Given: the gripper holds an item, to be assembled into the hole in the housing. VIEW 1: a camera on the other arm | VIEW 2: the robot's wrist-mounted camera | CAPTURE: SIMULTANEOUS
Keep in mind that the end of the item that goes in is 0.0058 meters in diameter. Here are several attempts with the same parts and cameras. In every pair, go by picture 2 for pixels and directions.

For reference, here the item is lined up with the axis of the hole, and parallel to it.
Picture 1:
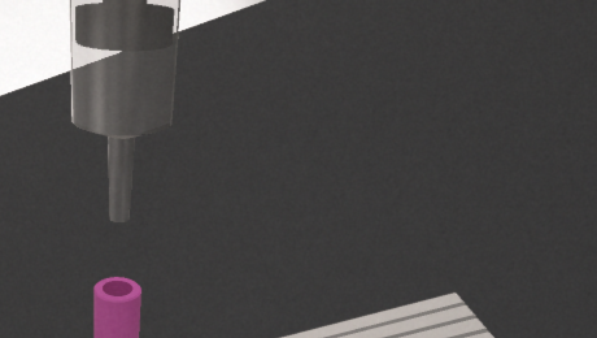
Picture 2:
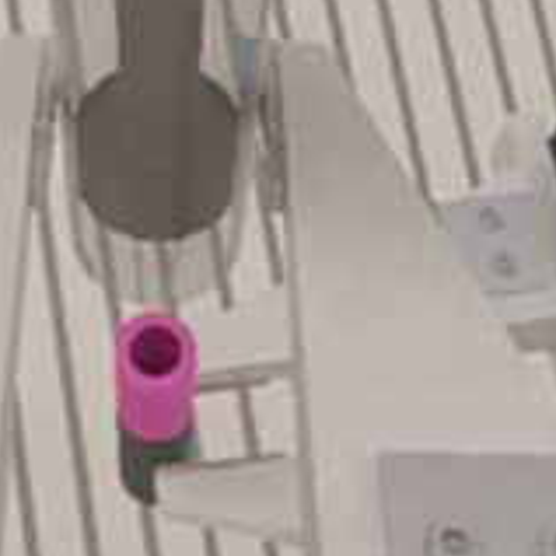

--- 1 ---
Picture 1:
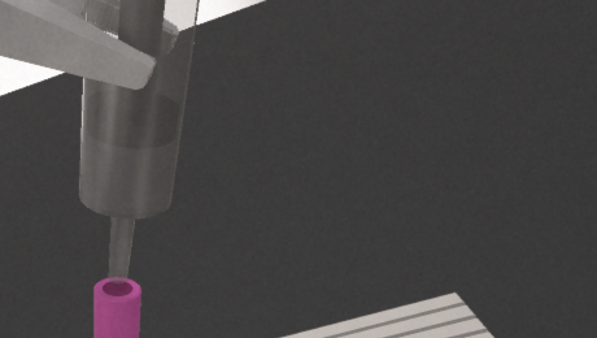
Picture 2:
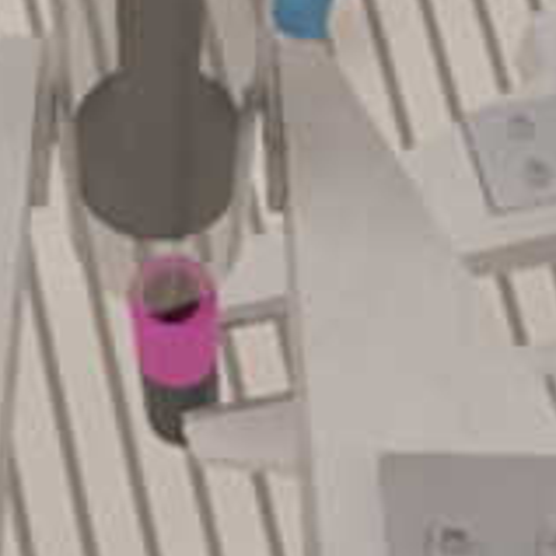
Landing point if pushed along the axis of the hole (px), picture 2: (156, 300)

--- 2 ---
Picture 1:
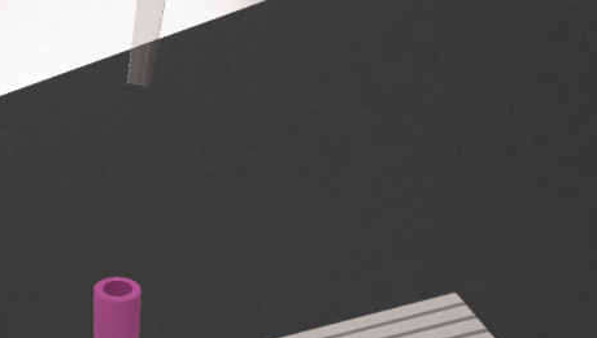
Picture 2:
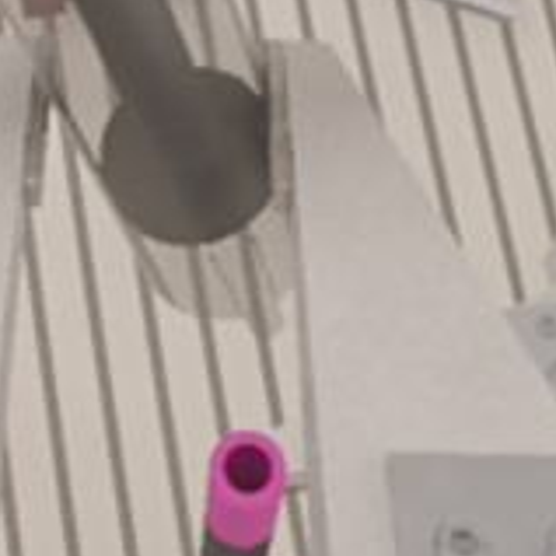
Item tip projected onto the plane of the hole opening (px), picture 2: (247, 446)

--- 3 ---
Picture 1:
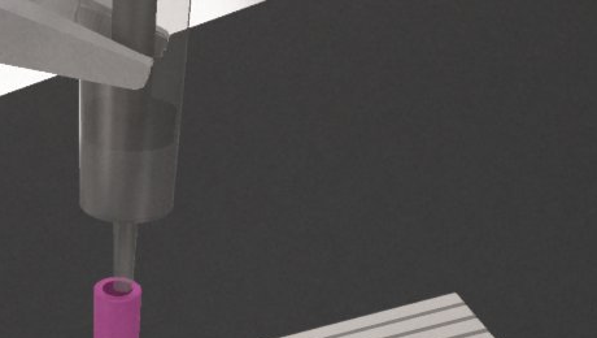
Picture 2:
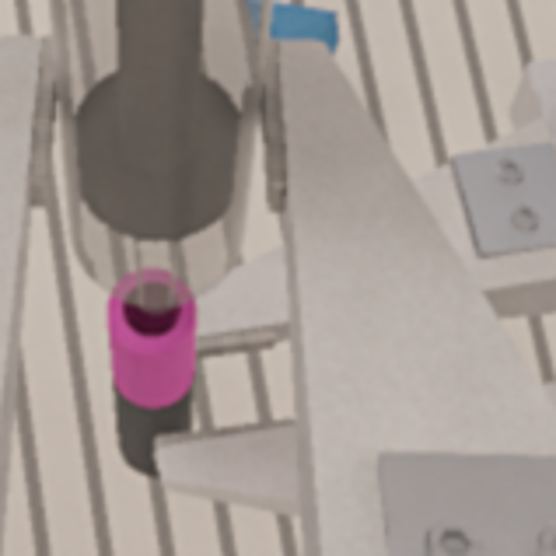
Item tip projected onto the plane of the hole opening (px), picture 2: (156, 299)
